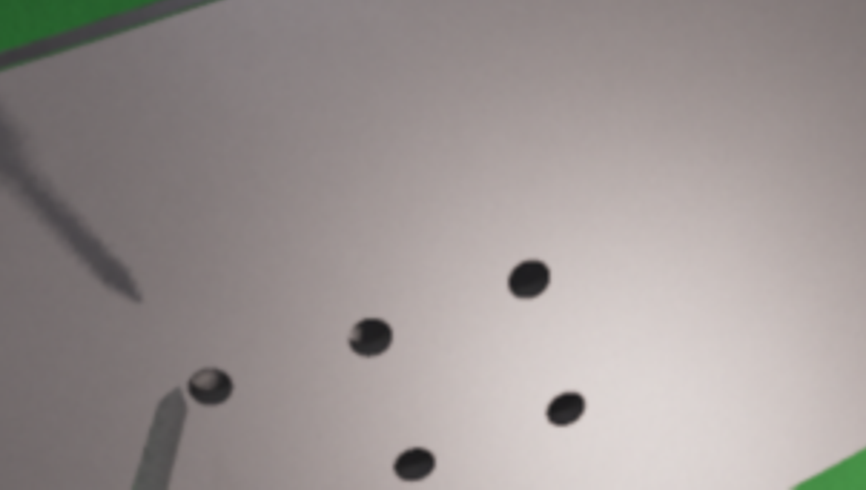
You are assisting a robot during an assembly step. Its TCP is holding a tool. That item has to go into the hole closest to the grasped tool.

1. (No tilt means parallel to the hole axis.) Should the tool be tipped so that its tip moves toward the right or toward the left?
Its tip should move toward the left.
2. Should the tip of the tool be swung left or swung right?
It should be swung left.
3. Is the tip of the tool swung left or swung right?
It's swung right.
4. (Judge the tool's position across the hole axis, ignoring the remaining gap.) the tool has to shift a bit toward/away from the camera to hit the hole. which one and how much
away, 5 mm
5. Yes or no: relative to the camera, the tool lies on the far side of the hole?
No
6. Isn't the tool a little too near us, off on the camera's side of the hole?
Yes
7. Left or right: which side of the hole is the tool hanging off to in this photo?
left
